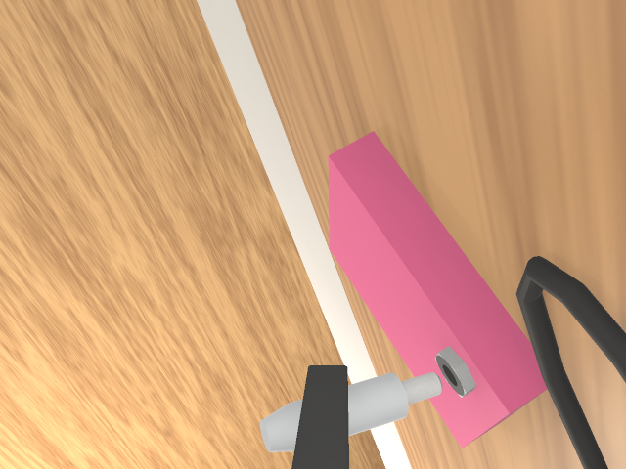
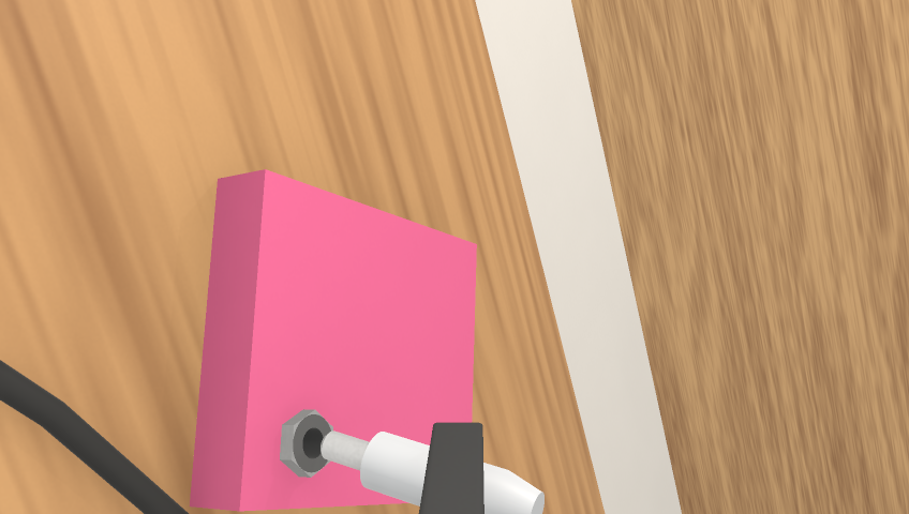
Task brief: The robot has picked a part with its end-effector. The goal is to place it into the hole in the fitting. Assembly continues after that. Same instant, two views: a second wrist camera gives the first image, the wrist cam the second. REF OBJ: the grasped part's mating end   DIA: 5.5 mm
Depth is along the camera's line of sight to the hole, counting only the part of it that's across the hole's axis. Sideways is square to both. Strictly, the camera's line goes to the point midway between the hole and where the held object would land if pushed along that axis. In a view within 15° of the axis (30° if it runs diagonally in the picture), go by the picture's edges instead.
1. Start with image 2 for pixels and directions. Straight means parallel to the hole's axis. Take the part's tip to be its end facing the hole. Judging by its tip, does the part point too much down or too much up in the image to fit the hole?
up
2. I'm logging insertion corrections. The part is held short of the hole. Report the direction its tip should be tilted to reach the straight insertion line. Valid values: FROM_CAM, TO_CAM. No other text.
FROM_CAM
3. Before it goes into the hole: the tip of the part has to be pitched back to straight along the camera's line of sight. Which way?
Away from the lens
